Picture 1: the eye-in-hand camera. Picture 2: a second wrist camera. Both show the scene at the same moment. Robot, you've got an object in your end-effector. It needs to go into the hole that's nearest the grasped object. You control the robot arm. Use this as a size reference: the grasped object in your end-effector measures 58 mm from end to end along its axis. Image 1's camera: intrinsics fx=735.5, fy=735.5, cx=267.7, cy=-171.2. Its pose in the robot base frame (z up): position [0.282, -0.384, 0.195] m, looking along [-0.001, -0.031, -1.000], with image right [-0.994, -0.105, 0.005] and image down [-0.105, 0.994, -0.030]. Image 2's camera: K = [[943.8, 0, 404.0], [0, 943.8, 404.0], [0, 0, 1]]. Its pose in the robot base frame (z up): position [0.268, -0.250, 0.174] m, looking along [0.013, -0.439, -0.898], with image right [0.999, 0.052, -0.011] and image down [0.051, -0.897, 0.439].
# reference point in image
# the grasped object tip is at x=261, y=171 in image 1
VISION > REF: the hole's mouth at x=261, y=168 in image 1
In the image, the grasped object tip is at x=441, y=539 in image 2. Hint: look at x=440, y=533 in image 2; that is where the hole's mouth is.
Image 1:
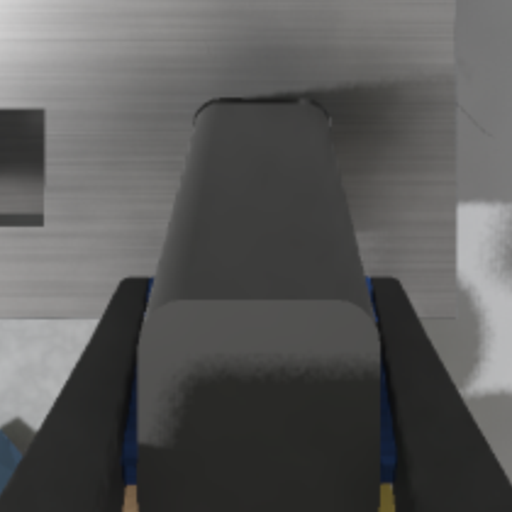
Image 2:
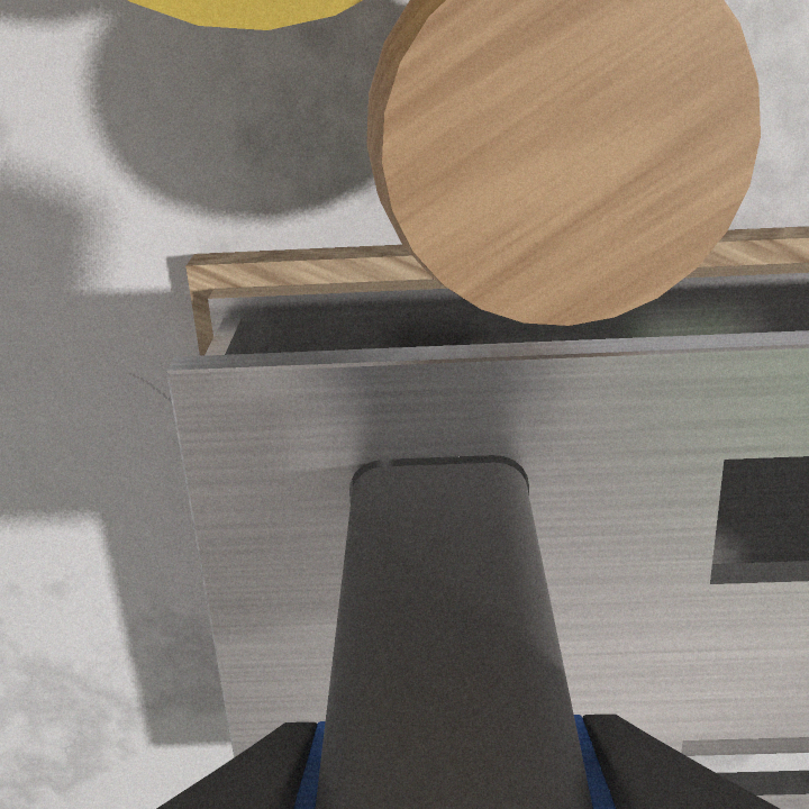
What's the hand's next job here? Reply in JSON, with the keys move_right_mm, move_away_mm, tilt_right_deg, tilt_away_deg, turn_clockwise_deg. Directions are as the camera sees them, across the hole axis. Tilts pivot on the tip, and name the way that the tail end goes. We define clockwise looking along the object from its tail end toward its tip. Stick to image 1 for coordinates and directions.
{"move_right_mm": 0.0, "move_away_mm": 0.0, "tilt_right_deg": 0, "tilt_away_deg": 0, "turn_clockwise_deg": 0}
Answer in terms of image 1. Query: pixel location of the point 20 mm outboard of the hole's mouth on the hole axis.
x=261, y=223
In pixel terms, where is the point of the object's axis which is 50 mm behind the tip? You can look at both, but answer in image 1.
x=259, y=365
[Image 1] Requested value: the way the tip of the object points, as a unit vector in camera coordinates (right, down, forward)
[0.00, 0.03, 1.00]
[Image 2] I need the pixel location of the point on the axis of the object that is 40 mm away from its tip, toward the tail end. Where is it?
x=450, y=755
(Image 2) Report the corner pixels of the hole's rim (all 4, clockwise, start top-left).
x=346, y=460, x=529, y=453, x=527, y=601, x=359, y=607
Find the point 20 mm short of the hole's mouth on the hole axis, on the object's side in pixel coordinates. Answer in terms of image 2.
x=444, y=623
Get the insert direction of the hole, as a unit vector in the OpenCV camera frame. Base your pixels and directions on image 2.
[0.01, -0.44, 0.90]
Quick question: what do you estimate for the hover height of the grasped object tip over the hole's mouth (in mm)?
1 mm
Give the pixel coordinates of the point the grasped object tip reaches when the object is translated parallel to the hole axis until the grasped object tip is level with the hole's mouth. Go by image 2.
x=440, y=533
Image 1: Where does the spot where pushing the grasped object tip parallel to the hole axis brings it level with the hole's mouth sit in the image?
x=261, y=168
